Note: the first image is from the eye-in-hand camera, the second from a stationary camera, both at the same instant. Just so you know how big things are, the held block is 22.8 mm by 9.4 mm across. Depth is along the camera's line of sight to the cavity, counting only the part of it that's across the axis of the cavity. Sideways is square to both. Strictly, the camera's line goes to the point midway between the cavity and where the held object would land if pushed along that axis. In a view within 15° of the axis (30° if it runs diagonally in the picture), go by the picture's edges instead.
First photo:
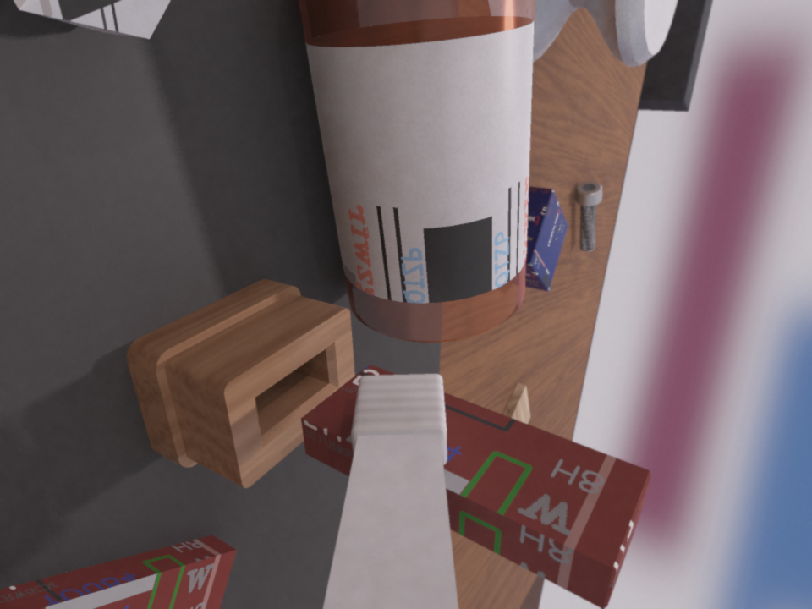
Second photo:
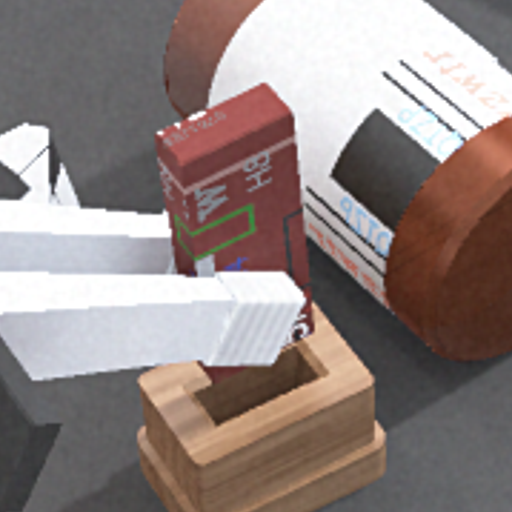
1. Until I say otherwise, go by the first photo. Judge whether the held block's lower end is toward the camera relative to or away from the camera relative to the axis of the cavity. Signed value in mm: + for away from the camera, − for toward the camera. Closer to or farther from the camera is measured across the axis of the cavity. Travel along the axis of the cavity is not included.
0.0
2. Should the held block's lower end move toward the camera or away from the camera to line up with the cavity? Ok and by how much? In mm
0.0 mm
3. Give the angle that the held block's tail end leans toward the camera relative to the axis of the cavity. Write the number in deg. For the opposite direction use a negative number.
0.8
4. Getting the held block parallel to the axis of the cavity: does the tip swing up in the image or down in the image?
down
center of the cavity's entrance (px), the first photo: (300, 391)
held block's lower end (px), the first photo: (337, 406)
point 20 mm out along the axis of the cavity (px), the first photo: (372, 419)
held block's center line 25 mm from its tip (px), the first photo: (435, 449)
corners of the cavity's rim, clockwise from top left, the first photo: (260, 399), (331, 350), (334, 385), (266, 438)
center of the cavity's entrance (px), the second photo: (256, 379)
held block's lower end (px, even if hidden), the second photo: (252, 344)
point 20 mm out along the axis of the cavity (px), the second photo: (250, 312)
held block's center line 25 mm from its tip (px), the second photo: (241, 260)
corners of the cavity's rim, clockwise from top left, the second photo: (191, 387), (294, 340), (319, 372), (216, 421)
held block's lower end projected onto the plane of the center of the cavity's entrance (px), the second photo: (255, 380)
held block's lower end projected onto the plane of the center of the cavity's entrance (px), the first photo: (300, 391)
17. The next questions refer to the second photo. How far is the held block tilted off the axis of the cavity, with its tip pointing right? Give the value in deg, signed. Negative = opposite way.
1.6
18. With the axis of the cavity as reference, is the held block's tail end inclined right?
no
